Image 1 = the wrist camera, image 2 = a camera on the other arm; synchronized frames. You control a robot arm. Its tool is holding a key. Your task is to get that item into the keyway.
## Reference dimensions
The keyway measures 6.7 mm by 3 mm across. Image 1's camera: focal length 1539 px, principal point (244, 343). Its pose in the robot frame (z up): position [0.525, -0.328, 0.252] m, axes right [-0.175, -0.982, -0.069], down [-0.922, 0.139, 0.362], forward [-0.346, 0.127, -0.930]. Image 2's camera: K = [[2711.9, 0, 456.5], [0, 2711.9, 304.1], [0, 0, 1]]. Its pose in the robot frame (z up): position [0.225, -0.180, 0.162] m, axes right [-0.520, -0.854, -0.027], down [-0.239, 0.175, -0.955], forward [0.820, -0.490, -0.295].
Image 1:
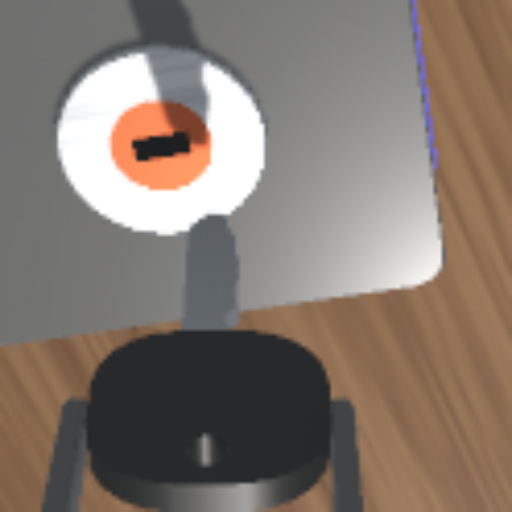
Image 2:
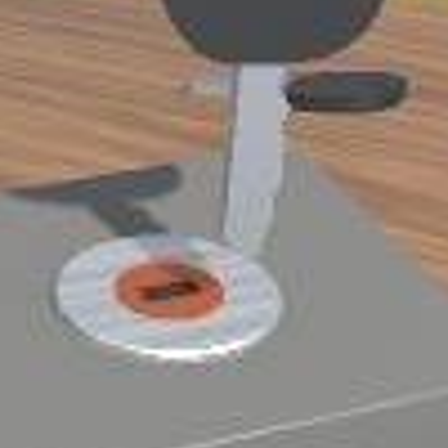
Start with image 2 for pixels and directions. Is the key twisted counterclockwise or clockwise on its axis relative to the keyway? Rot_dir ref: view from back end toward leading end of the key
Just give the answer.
clockwise
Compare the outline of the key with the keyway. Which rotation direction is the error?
Clockwise
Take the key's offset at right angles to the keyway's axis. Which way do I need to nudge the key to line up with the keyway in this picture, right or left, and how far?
Left, 7.9 mm
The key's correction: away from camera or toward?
Away from the camera.
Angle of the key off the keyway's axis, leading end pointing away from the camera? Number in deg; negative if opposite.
-1
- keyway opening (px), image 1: (161, 146)
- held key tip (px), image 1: (216, 221)
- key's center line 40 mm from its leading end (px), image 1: (208, 450)
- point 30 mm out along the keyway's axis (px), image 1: (144, 295)
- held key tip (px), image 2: (246, 252)
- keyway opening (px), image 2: (169, 291)
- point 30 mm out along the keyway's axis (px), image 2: (188, 45)
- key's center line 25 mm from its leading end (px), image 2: (268, 42)
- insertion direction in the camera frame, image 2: [-0.12, 0.85, 0.51]
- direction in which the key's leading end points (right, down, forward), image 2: [-0.13, 0.85, 0.50]
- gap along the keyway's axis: 7.6 mm
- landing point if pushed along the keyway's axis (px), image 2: (240, 312)
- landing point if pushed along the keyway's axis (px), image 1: (218, 187)
